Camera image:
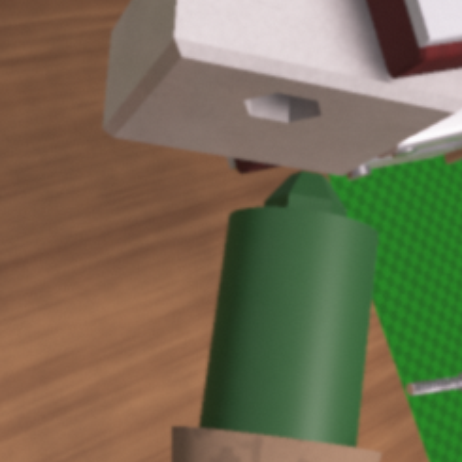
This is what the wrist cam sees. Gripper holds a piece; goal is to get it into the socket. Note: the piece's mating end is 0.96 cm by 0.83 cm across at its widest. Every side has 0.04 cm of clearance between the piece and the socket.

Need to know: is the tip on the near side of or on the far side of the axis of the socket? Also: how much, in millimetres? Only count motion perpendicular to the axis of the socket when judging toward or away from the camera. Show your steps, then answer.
Tip at (309,176), socket at (283,108)
Gap along the axis ≈ 10.8 mm
Pushed straight in, it lands at (313,88)
Its miss has a component of 21.5 px to the near side
Scale that way ≈ 2.96 px/mm
Offset = 21.5 / 2.96 = 7.3 mm
So: 7.3 mm to the near side
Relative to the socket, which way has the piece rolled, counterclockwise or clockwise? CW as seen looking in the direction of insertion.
Counterclockwise
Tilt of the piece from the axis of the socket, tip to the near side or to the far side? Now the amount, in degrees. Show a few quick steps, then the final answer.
If it were straight, the piece would be seen about 74° from end-on
It's seen about 72° from end-on
Its rear end leans 74 - 72 = 2° to the near side, so its tip points to the far side
So: 2° to the far side
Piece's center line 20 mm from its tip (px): (288,349)
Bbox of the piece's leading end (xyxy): [292, 171, 327, 182]
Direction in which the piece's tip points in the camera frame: [0.12, -0.96, 0.24]
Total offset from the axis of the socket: 8.1 mm
